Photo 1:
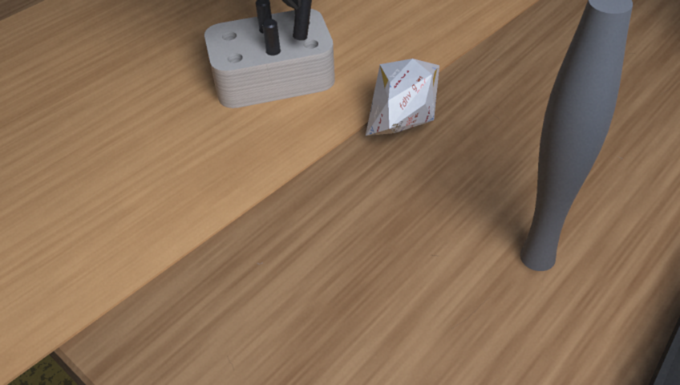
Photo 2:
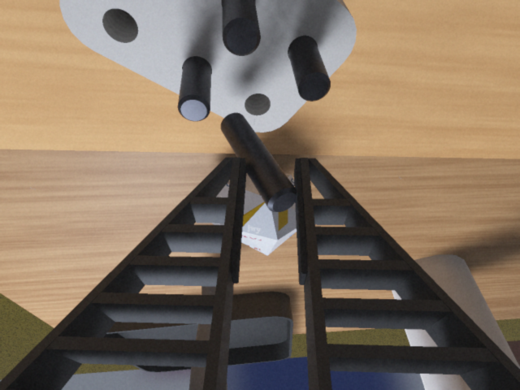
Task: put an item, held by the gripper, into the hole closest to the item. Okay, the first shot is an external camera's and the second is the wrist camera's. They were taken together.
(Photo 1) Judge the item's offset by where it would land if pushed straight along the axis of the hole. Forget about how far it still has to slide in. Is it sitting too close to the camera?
Yes

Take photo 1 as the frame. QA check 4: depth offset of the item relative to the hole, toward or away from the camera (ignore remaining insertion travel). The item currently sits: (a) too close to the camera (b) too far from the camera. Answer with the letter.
a

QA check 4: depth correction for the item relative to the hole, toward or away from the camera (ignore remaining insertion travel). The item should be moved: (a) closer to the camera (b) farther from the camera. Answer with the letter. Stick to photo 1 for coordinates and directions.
b

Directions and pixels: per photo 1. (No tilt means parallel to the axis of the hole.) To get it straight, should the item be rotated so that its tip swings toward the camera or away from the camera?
Away from the camera

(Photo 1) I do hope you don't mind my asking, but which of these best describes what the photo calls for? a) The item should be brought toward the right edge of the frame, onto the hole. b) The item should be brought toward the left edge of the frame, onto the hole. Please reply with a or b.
a

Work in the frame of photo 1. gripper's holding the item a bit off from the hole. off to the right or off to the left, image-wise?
to the left

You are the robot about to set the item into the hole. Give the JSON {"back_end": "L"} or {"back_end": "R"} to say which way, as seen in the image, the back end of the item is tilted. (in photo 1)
{"back_end": "R"}
